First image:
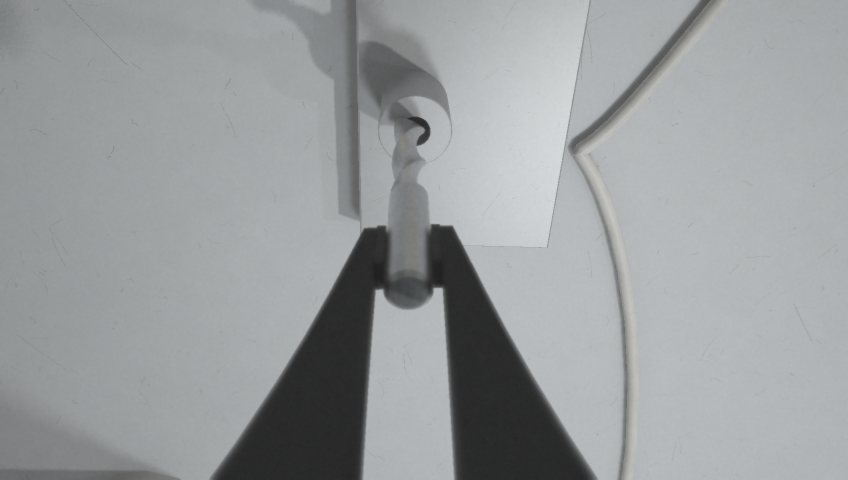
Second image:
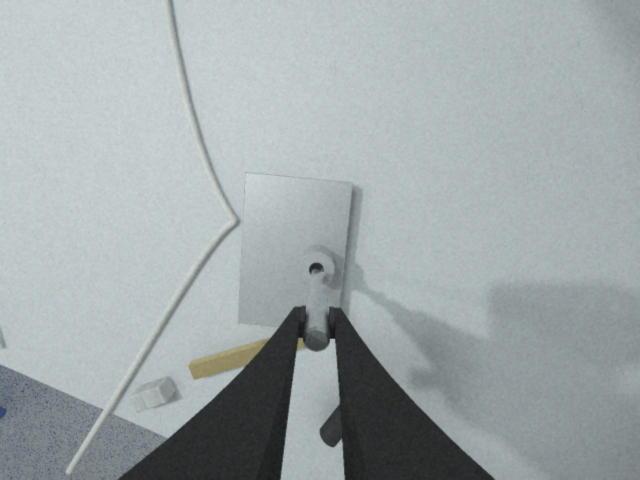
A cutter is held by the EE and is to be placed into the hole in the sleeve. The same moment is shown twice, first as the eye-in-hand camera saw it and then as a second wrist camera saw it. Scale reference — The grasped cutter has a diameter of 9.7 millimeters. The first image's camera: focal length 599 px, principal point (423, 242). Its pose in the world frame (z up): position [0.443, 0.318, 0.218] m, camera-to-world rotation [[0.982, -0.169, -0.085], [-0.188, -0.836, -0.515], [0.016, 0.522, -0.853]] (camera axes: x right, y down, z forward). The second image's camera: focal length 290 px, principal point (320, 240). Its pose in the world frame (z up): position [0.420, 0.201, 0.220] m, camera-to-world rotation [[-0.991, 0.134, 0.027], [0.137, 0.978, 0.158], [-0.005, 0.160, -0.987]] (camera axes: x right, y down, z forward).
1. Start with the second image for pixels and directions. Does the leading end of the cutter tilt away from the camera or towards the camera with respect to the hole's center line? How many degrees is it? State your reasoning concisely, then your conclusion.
If it were straight, the cutter would be seen about 16° from end-on
It's seen about 15° from end-on
Its tail end leans 16 - 15 = 1° towards the camera, so its leading end points away from the camera
Answer: 1 degree away
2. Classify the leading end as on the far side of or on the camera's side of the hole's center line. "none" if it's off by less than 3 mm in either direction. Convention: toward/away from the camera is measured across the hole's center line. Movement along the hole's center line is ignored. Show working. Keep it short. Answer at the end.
The second image: leading end at (319, 273), hole at (316, 269)
The first image: leading end at (409, 126), hole at (415, 131)
Let g be the gap along the axis, d the offset away from the second image's camera, and s the offset to the right in the second image
s ≈ 1.8 mm
In the second image it looks 2.3 mm out along the axis: 0.26 g + 0.97 d - 0.02 s = 2.3
In the first image it looks -1.5 mm out along the axis: 0.36 g - 0.93 d = -1.5
Solving: g = 1.2 mm, d = 2.1 mm
Answer: none
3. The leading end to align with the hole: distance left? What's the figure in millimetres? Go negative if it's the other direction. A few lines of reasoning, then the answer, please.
Leading end at (319, 273), hole at (316, 269)
Gap along the axis ≈ 1.1 mm
Pushed straight in, it lands at (319, 272)
Its miss has a component of 2.7 px right
Scale that way ≈ 1.53 px/mm
Offset = 2.7 / 1.53 = 1.8 mm
Answer: 1.8
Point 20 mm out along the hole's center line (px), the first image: (415, 156)
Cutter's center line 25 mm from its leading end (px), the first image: (409, 158)
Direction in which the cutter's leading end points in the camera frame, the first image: [-0.02, -0.53, 0.85]
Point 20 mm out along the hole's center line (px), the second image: (315, 278)
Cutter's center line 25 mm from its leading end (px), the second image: (318, 285)
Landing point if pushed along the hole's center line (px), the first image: (409, 125)
